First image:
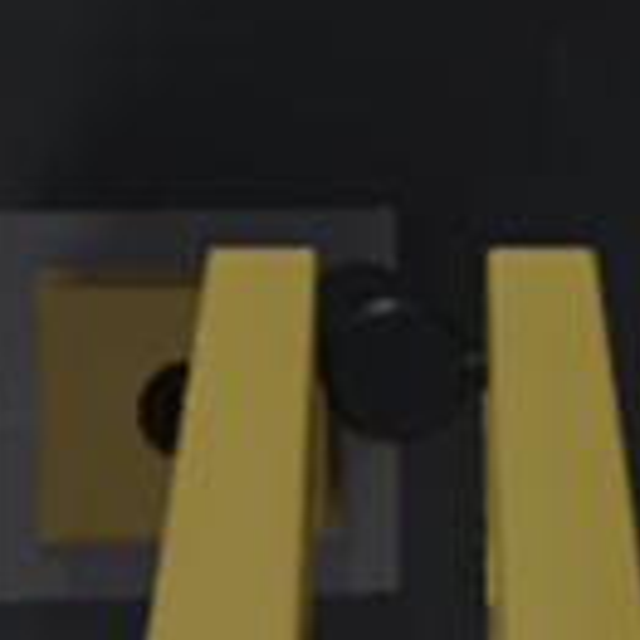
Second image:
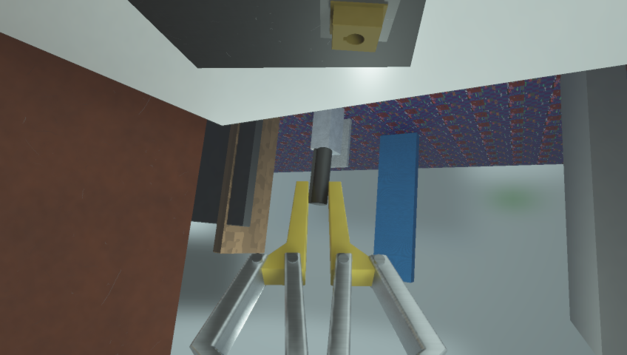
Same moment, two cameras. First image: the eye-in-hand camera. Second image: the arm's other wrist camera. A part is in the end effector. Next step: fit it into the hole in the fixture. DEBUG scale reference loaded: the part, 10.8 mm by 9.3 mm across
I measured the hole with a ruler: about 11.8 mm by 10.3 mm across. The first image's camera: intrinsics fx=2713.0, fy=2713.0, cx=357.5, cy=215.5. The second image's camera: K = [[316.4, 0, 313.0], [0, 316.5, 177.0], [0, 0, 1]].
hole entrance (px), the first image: x=191, y=411
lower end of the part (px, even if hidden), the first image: x=357, y=322
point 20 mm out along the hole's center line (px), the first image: x=192, y=426
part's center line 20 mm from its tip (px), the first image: x=381, y=352
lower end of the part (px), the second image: x=324, y=149
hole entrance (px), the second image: x=355, y=39
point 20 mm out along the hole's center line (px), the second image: x=352, y=71
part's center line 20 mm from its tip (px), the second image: x=320, y=183
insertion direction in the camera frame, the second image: [0.09, -0.98, 0.17]
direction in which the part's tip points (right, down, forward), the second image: [0.11, -0.97, 0.23]
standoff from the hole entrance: 63 mm
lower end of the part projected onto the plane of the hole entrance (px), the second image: x=333, y=48
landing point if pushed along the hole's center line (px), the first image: x=314, y=299
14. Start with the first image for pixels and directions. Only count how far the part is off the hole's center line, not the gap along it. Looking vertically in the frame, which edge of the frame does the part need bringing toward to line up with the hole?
The bottom edge
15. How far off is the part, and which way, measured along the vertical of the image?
11 mm toward the top
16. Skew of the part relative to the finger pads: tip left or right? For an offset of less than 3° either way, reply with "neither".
left
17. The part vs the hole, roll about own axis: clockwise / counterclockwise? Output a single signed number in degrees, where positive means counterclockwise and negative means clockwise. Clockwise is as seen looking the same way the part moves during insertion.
-1
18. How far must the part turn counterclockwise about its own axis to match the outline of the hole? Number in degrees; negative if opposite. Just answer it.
1
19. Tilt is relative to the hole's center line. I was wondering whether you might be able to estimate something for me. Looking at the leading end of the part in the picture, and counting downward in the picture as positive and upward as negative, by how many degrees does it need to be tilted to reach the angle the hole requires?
+4°
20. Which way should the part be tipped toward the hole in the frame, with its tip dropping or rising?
dropping
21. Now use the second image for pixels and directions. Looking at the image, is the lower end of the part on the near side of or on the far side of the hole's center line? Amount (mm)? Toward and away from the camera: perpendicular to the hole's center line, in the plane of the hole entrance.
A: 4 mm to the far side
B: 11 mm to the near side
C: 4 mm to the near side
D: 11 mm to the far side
D
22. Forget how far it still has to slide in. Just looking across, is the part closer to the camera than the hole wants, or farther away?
farther away
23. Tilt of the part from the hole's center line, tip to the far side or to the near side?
far side
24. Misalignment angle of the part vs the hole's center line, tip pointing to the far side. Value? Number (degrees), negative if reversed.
4
